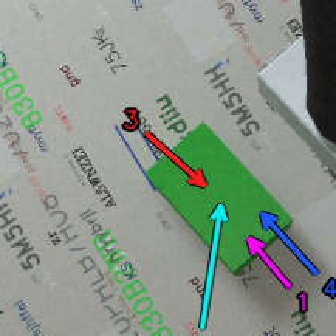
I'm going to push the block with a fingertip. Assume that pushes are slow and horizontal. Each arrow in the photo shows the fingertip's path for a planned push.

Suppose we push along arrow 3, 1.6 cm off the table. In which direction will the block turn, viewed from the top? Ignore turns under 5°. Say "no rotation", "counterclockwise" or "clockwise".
no rotation
